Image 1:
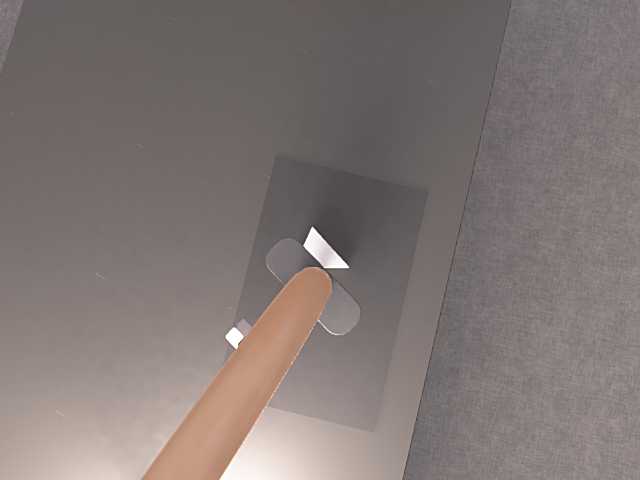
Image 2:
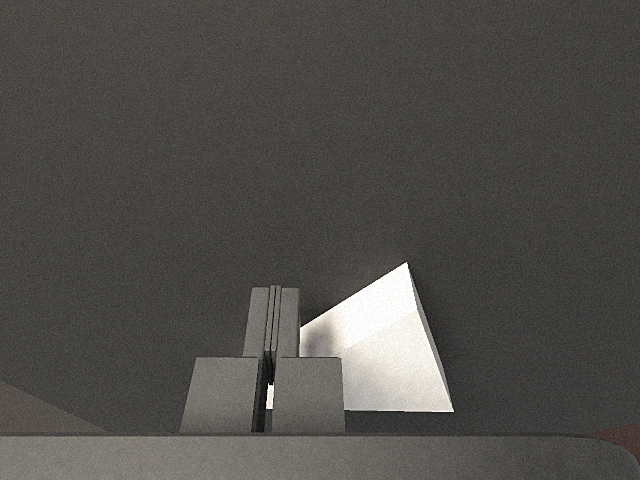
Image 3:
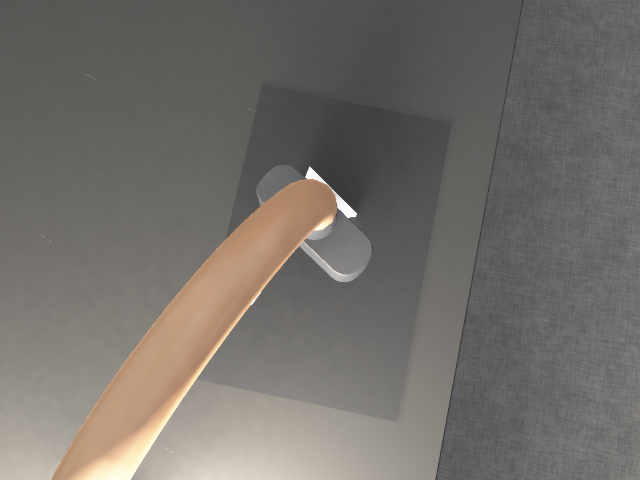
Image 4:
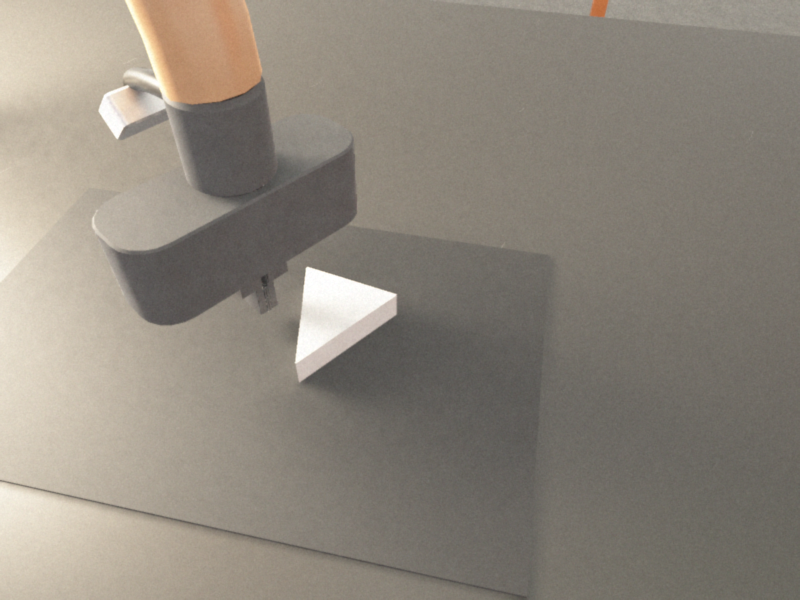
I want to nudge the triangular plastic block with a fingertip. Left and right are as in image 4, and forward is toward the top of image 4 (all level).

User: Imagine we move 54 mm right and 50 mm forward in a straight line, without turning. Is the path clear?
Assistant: No.
